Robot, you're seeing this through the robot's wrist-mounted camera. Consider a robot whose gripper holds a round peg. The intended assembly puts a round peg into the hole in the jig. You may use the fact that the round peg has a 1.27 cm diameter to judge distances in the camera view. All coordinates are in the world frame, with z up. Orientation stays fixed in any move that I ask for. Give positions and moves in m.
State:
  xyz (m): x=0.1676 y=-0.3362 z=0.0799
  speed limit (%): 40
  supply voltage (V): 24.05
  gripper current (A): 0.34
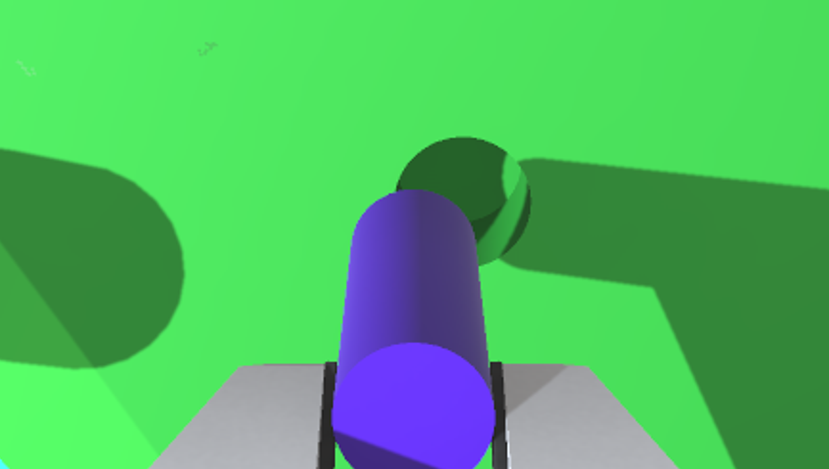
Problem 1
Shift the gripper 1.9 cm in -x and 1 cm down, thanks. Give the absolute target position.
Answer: x=0.1486 y=-0.3362 z=0.0699
